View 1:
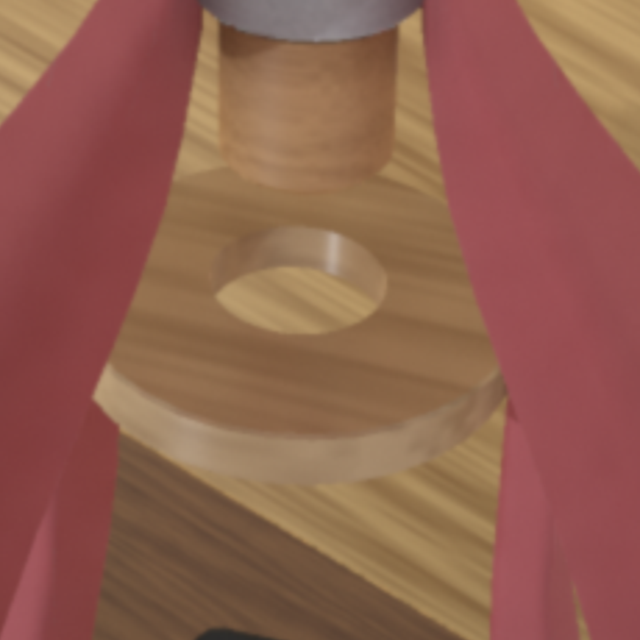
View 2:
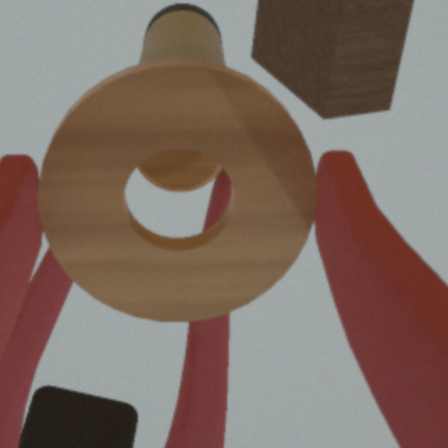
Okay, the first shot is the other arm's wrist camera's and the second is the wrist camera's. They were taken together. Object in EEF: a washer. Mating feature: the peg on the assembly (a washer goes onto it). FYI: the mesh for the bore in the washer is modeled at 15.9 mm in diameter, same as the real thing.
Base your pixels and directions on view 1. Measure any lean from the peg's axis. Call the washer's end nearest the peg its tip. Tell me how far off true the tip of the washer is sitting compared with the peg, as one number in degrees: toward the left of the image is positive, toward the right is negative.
-2°
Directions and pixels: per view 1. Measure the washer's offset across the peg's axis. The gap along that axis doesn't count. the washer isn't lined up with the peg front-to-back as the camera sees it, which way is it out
forward, toward the camera
